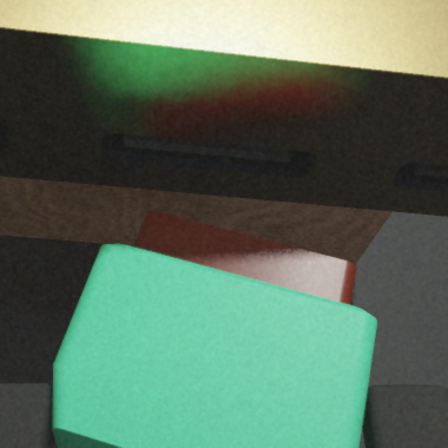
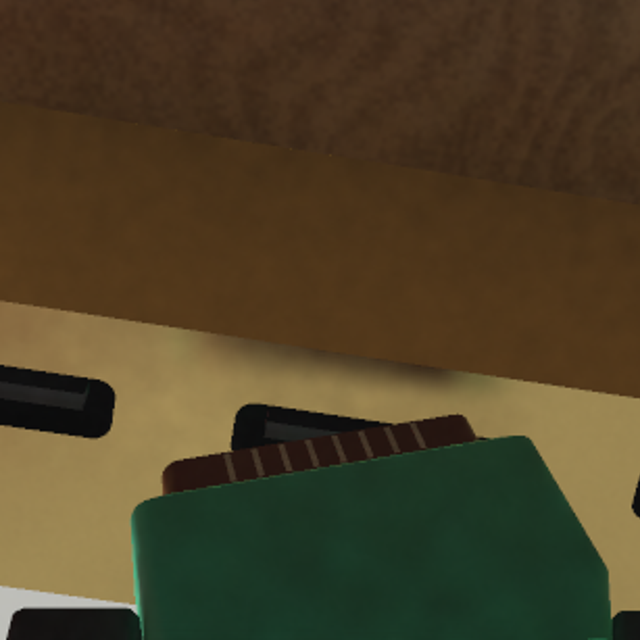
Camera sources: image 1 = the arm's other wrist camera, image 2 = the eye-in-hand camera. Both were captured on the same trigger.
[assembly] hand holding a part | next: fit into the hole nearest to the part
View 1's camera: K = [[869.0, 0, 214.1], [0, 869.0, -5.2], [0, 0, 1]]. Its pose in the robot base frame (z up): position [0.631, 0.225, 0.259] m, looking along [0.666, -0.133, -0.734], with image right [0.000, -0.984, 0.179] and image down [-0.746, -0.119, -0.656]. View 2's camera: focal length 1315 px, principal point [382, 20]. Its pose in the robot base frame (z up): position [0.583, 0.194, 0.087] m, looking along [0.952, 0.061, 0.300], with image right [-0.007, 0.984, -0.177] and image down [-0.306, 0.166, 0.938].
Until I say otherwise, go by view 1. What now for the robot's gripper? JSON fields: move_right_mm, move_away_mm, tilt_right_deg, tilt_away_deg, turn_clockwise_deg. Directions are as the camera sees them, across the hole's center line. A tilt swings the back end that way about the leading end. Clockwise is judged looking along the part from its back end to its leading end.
{"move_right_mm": -5.0, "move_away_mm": -5.9, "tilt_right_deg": 15, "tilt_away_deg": 4, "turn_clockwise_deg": 9}
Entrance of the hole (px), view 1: [208, 156]
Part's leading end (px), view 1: [248, 245]
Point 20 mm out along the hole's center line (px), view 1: [207, 308]
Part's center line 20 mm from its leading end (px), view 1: [205, 403]
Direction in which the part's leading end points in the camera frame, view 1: [0.27, -0.68, 0.68]
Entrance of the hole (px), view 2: [377, 451]
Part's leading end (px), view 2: [319, 462]
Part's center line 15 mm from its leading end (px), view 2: [364, 588]
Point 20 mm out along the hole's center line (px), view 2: [378, 603]
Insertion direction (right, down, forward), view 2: [-0.01, -0.31, 0.95]
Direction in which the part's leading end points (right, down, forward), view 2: [-0.27, -0.35, 0.90]
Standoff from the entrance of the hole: 9.5 mm
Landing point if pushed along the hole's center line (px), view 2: [323, 399]
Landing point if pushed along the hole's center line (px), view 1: [246, 179]
